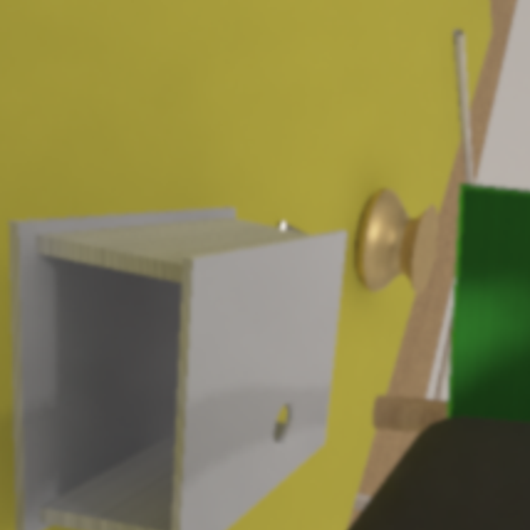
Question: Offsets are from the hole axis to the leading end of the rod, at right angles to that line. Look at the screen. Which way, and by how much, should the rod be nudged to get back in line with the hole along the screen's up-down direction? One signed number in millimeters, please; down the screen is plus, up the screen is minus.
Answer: +7 mm

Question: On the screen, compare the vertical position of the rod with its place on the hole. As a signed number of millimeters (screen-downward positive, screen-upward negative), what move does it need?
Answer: +7 mm

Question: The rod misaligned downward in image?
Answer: No

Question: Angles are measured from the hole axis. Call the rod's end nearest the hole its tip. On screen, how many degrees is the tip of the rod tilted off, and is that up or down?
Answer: 6.3°, down

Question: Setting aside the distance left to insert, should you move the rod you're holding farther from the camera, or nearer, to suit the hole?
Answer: Nearer
